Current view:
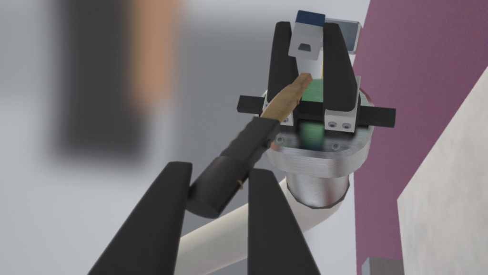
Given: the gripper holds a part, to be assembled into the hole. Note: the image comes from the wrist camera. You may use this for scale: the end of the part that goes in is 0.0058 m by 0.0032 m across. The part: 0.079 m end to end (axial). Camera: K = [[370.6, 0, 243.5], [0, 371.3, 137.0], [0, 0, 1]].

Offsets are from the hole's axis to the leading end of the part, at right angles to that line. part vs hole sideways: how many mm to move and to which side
2.7 mm, left
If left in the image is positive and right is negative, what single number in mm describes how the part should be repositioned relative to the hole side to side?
+2.7 mm
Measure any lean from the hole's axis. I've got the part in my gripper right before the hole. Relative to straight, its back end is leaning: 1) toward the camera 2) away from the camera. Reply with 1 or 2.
1
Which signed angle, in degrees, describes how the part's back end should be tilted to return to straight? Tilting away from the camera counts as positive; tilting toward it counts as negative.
+2°
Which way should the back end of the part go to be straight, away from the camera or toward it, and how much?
Away from the camera, 2 degrees.
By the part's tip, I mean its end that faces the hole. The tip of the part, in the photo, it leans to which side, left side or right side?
right
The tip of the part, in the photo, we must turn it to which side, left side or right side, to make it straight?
left
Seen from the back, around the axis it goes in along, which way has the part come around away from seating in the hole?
Counterclockwise
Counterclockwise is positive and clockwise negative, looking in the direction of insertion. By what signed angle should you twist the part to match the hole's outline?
-15°
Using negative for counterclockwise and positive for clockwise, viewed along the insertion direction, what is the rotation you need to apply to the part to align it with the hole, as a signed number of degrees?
+15°
